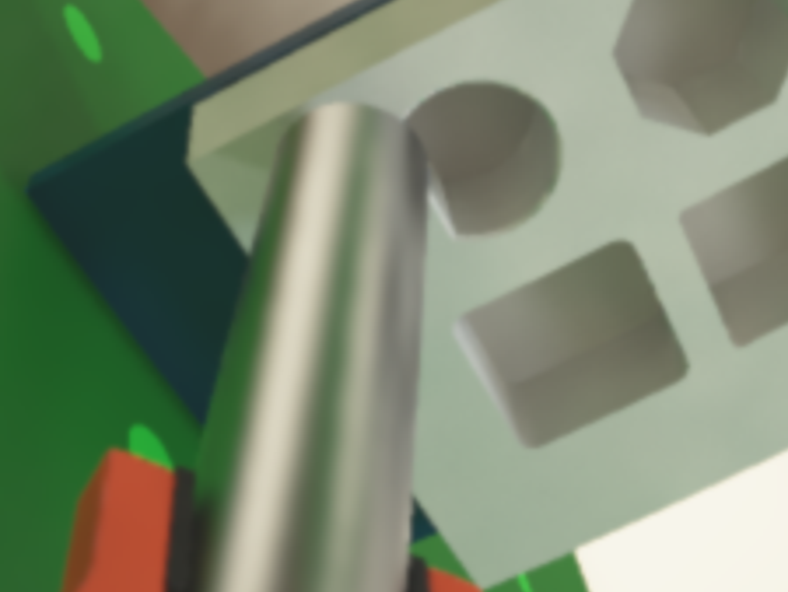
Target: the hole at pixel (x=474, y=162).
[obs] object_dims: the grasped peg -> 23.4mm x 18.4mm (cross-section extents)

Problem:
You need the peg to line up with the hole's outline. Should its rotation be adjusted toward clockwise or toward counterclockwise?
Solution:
It should be adjusted toward clockwise.
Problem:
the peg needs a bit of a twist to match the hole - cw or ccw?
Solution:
cw
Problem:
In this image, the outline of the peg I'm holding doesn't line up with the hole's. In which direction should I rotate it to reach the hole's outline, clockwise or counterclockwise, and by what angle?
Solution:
Clockwise, 32°.
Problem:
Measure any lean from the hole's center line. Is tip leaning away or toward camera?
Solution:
toward
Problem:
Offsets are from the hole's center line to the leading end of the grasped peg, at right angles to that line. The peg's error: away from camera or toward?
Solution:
Toward the camera.
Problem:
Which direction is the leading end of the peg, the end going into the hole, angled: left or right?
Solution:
right
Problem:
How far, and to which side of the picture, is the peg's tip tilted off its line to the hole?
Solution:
9° to the right
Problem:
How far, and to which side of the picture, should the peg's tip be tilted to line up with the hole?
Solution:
9° to the left
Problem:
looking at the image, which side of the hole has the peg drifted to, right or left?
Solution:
left
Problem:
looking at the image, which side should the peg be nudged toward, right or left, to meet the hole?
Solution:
right
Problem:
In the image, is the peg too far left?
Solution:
Yes
